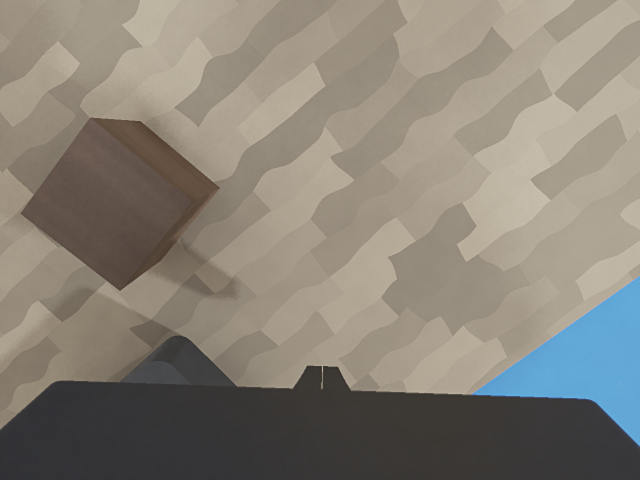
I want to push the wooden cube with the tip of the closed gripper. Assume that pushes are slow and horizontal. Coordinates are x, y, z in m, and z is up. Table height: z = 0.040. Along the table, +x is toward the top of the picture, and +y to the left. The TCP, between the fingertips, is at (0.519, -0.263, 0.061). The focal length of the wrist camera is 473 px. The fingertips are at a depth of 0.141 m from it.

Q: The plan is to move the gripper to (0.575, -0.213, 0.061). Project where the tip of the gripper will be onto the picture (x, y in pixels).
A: (139, 182)

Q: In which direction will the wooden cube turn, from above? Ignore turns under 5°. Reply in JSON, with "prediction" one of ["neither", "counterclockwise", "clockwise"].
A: {"prediction": "counterclockwise"}
